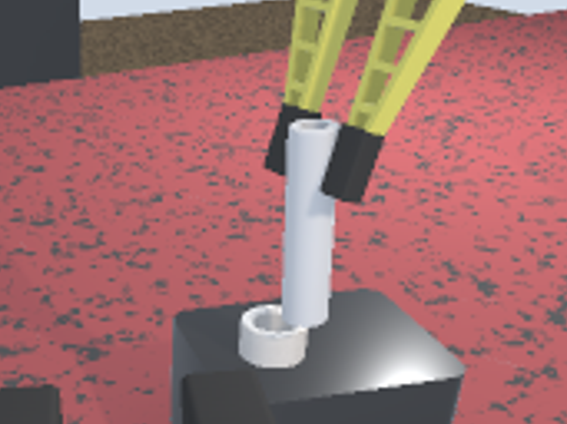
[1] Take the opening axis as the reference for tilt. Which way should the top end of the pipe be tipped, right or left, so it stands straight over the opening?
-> It should be tipped right.

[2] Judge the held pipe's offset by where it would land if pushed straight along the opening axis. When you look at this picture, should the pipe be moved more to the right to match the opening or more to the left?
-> left

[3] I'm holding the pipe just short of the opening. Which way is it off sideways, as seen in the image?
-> Right.

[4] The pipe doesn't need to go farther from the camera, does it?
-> Yes, it does.

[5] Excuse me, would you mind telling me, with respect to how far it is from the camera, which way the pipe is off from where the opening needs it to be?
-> Too near the camera

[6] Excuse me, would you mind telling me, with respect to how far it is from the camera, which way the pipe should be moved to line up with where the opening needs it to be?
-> Farther from the camera
